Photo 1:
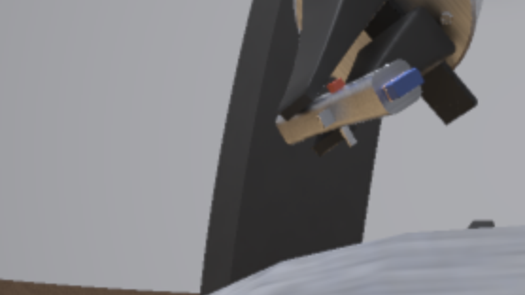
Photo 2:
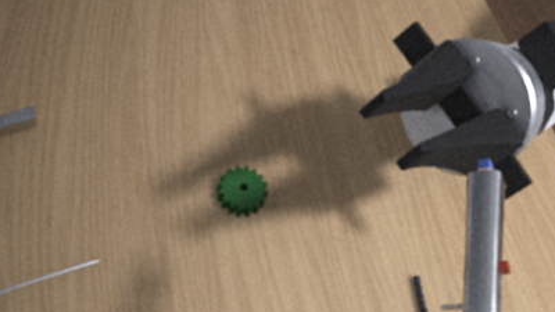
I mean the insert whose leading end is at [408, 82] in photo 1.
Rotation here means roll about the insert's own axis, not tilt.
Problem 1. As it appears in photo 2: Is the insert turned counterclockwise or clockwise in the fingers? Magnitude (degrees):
counterclockwise, 14°
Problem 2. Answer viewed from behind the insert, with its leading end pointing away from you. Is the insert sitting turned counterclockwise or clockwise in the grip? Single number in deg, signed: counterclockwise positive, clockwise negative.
14
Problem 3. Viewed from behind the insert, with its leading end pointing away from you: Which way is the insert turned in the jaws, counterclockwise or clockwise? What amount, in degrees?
counterclockwise, 14°
